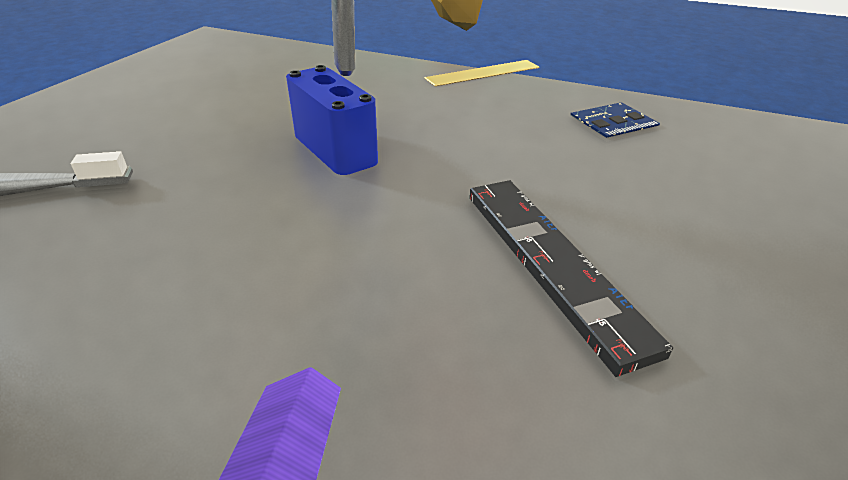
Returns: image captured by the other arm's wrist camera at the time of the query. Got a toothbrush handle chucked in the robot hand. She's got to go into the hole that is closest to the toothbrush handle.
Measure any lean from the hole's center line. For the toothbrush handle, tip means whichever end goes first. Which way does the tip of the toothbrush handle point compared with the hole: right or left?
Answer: Left
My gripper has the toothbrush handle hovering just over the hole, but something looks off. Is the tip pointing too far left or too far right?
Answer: Too far left.
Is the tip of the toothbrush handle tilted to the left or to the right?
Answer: The tip is tilted to the left.
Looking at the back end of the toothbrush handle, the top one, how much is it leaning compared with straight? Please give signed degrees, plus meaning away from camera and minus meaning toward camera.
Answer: -5°
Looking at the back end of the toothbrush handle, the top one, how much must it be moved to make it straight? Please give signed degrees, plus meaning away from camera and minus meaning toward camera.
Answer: +5°
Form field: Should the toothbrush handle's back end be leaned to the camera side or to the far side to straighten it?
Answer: The back end should be leaned 5° to the far side.
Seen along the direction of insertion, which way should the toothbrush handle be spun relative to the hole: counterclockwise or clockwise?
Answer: It should be spun counterclockwise.
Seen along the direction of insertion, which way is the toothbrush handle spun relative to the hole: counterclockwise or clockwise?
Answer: It's spun clockwise.
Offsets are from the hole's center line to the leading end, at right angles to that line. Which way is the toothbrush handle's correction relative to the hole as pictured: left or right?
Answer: Left
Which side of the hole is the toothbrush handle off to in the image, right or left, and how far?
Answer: Right, 2.8 mm
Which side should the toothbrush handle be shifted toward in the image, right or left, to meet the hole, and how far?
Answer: Left, 2.8 mm
